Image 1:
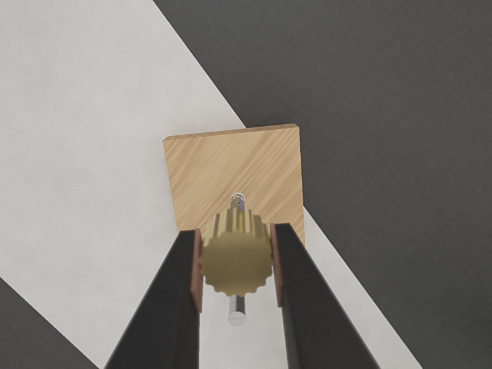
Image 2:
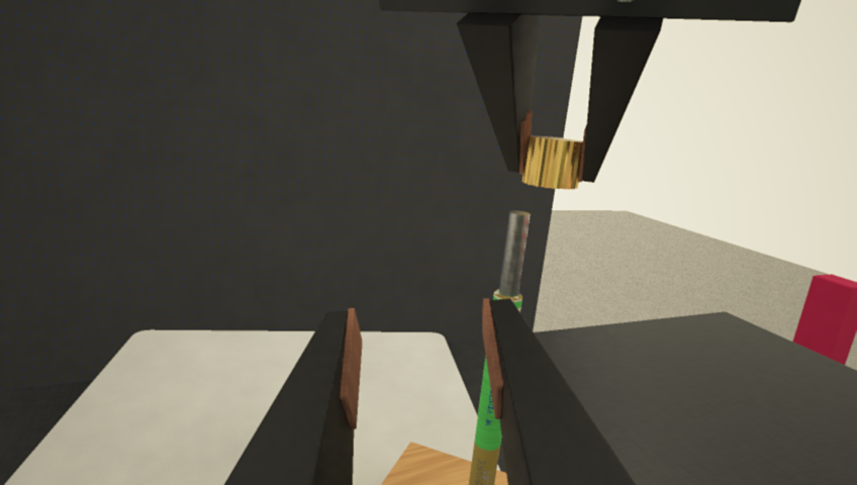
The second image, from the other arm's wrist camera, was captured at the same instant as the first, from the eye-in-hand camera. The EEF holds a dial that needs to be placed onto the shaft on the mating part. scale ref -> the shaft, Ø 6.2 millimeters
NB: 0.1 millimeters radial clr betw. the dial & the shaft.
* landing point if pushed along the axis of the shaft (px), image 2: (547, 199)
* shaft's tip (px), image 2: (519, 212)
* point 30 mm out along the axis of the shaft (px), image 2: (534, 111)
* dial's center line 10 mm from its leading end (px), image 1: (236, 253)
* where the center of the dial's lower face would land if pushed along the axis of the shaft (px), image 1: (236, 230)
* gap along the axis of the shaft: 5.4 mm
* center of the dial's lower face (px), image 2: (549, 184)
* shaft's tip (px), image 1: (237, 319)
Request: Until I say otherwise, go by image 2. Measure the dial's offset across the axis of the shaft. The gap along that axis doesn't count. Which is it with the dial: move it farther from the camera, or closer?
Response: Move it closer to the camera, 32.4 mm.
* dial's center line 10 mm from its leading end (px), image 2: (554, 156)
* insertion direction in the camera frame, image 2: [-0.09, 0.96, 0.27]
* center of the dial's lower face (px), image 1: (236, 237)
